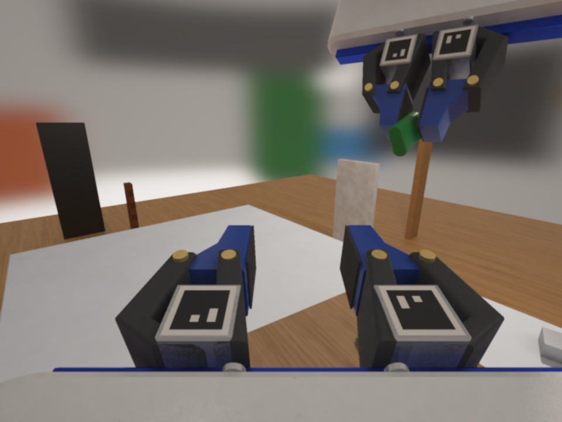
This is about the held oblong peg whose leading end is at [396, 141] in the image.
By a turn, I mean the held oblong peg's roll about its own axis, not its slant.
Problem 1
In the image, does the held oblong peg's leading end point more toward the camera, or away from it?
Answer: Toward

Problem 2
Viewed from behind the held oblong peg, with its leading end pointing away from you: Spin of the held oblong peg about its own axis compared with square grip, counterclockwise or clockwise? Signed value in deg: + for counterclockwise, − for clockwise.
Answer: -18
